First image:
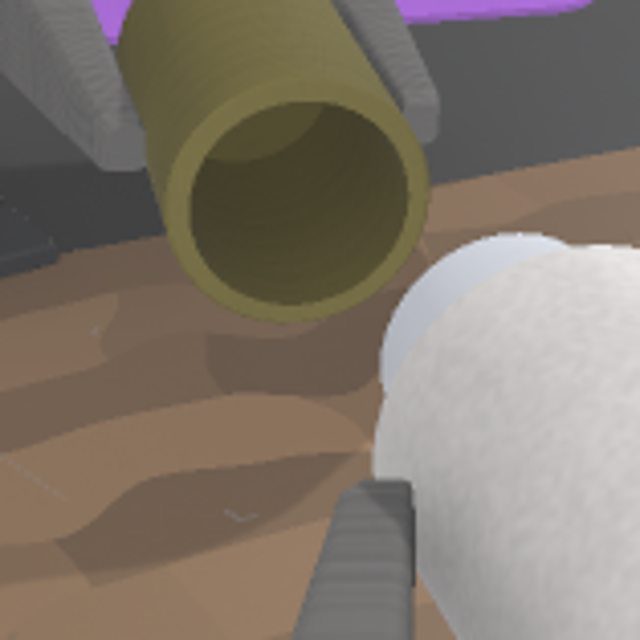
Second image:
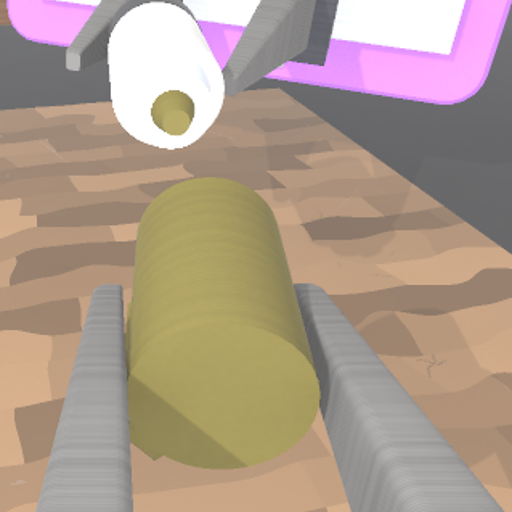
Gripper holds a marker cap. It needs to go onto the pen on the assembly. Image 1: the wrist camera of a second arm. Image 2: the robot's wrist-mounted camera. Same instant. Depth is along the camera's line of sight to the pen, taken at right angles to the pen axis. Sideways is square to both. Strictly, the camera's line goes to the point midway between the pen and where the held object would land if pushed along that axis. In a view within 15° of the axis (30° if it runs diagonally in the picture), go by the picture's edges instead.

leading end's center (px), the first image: (300, 205)
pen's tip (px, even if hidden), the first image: (463, 302)
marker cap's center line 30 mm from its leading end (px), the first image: (235, 64)
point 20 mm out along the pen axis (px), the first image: (358, 172)
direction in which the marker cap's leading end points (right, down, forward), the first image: [0.26, 0.47, -0.84]
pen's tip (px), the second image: (176, 123)
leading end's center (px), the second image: (207, 240)
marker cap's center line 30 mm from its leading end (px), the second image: (219, 384)
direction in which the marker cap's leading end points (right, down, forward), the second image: [0.07, -0.51, 0.86]
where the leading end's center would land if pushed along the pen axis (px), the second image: (183, 156)
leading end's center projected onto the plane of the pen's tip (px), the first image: (434, 395)
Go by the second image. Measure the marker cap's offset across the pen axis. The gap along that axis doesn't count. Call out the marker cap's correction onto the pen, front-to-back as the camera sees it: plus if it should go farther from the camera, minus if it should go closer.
-6.3 mm
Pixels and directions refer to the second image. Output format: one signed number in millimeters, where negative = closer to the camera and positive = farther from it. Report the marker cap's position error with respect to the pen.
6.3
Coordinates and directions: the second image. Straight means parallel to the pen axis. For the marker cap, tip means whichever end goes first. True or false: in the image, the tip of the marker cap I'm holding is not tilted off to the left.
True
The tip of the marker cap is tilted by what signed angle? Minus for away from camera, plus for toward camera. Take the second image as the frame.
-1.8°
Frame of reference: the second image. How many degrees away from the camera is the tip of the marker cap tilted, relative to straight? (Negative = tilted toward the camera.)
1.8°
